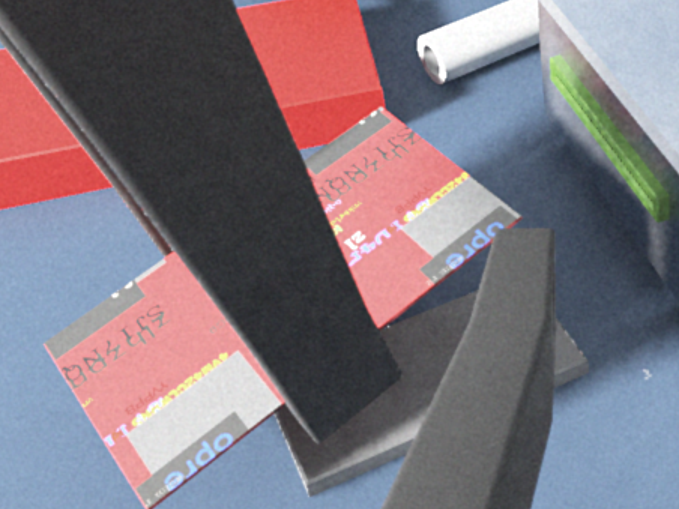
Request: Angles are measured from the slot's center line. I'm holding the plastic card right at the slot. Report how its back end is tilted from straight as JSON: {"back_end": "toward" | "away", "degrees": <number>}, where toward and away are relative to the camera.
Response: {"back_end": "toward", "degrees": 5}
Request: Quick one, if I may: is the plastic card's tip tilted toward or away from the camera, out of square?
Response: Away
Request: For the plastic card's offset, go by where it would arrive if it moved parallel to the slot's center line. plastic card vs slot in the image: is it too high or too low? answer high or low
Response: high
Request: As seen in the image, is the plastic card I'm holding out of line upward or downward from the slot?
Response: upward
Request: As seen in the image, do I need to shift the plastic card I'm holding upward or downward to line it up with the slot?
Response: downward
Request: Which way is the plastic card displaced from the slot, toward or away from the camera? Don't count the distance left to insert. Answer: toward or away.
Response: toward
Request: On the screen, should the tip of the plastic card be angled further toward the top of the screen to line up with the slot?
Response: No
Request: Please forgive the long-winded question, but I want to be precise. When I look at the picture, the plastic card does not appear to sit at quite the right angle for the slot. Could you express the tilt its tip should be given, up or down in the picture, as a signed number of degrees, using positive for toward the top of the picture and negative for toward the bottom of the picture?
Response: -20°
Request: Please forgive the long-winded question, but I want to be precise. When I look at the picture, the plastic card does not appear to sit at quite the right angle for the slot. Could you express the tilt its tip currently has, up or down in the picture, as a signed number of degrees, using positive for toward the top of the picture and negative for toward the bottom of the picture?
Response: +20°
